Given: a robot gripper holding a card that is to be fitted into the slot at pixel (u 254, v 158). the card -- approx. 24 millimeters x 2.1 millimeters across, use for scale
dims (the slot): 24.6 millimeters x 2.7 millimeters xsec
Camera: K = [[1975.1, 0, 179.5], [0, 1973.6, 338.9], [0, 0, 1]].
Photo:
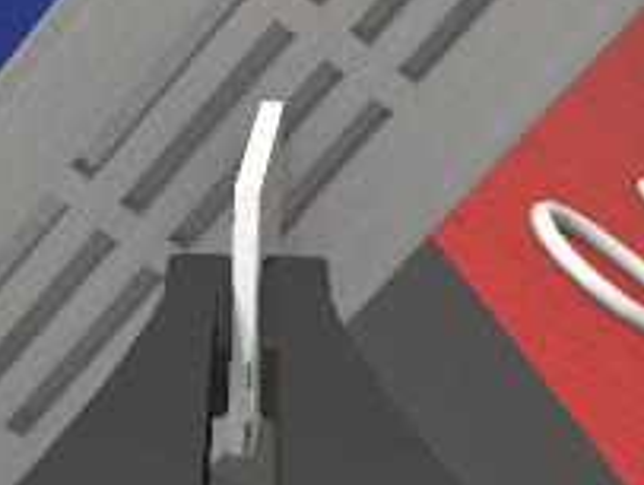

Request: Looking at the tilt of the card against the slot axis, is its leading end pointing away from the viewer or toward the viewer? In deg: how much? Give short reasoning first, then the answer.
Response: If it were straight, the card would be seen about 23° from end-on
It's seen about 17° from end-on
Its back end leans 23 - 17 = 6° toward the viewer, so its leading end points away from the viewer
Final answer: away, 6 degrees
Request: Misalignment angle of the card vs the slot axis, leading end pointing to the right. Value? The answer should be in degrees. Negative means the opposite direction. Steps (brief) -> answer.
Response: Leading end at (269, 219)
30 mm back along its center line: (245, 318)
If it were straight, that would be at (268, 354)
The difference has a component of 23.8 px to the left
At about 11.69 px/mm, that's 23.8 / 11.69 = 2.0 mm
Its back end leans asin(2.0 / 30) = 4° that way, so its leading end points to the right
Final answer: 4
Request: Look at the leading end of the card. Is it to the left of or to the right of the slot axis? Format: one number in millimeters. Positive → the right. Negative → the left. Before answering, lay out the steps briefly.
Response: Leading end at (269, 219), slot at (254, 158)
Gap along the axis ≈ 1.5 mm
Pushed straight in, it lands at (269, 214)
Its miss has a component of 14.9 px to the right
Scale that way ≈ 10.05 px/mm
Offset = 14.9 / 10.05 = 1.5 mm
Final answer: 1.5
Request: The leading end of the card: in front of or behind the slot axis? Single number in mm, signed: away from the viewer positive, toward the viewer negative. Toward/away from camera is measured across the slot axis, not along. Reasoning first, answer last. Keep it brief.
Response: Leading end at (269, 219), slot at (254, 158)
Gap along the axis ≈ 1.5 mm
Pushed straight in, it lands at (269, 214)
Its miss has a component of 55.1 px away from the viewer
Scale that way ≈ 9.35 px/mm
Offset = 55.1 / 9.35 = 5.9 mm
Final answer: 5.9
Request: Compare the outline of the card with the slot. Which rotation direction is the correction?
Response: Clockwise
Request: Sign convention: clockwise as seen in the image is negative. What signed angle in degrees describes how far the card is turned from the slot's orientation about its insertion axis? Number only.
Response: 38
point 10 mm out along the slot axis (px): (253, 196)
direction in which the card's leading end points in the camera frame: [0.11, -0.34, 0.94]
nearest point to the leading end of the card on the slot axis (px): (254, 164)
